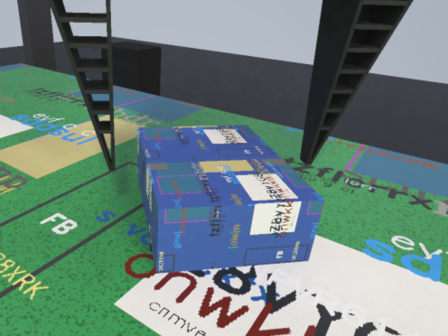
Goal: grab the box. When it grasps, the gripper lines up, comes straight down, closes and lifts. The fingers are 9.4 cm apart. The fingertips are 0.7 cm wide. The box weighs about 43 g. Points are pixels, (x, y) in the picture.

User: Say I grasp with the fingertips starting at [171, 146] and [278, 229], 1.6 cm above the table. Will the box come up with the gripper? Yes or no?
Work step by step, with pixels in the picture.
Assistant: Way in: a finger hits the box at [291, 198].
Answer: No
